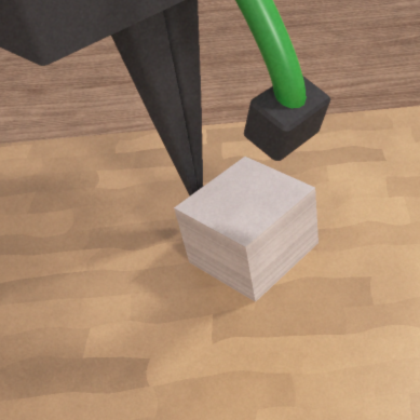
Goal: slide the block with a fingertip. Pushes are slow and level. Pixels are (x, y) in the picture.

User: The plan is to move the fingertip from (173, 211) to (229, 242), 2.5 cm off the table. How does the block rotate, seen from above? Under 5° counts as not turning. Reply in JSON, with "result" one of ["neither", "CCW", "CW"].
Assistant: {"result": "CCW"}
